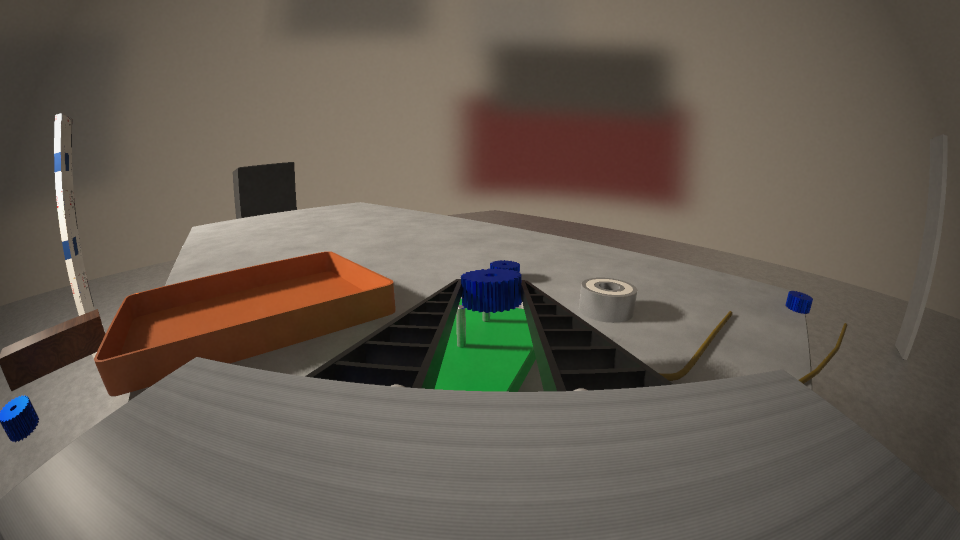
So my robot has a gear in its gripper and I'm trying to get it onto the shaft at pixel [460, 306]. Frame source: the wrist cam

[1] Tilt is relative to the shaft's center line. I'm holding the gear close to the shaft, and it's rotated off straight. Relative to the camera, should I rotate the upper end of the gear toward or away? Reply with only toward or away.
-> toward

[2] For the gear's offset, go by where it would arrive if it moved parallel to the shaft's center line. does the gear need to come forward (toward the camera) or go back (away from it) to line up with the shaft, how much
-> back, 10.3 mm

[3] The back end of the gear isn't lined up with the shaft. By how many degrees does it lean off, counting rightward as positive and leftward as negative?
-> -3°

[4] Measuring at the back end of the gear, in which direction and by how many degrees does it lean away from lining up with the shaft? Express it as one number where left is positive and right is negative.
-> +3°

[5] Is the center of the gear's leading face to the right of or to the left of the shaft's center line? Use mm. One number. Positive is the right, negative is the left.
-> +16.3

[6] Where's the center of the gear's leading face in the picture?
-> (491, 303)

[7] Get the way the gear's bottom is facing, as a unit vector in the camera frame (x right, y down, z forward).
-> [0.03, 0.98, 0.22]

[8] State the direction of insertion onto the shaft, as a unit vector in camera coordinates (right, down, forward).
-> [-0.01, 0.96, 0.29]

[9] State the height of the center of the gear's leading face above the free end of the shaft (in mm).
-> 6.3 mm

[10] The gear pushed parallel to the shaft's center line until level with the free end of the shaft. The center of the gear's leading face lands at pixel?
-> (491, 314)
